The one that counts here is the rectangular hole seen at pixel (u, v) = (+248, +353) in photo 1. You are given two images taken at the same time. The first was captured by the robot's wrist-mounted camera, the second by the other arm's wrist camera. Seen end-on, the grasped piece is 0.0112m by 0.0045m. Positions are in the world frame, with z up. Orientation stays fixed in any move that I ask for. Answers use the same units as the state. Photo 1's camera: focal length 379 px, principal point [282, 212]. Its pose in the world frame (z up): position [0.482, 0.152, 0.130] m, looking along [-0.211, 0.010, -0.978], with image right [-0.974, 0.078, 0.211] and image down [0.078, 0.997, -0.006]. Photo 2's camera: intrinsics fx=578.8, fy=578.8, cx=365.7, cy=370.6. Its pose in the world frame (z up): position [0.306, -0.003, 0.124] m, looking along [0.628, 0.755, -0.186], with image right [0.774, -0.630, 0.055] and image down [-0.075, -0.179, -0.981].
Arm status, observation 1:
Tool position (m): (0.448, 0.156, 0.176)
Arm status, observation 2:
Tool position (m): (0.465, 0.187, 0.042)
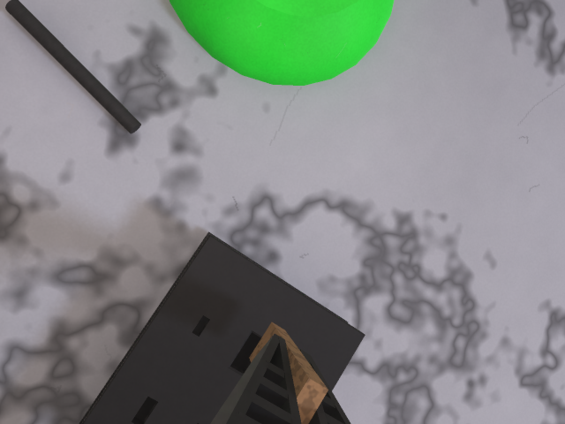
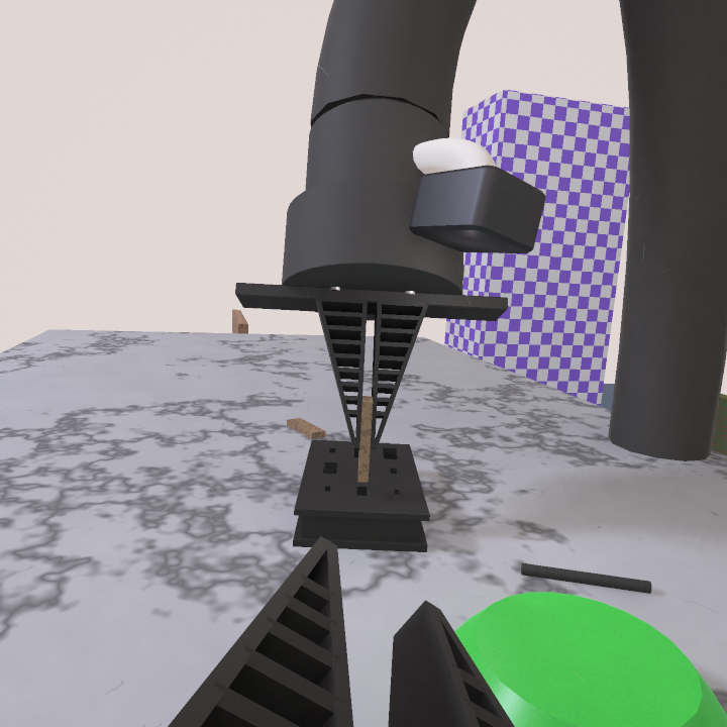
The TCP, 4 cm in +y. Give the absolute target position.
(0.465, 0.227, 0.042)
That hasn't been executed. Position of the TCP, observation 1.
(0.448, 0.156, 0.176)
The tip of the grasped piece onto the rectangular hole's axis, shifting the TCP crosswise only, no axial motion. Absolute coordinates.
(0.470, 0.192, 0.042)
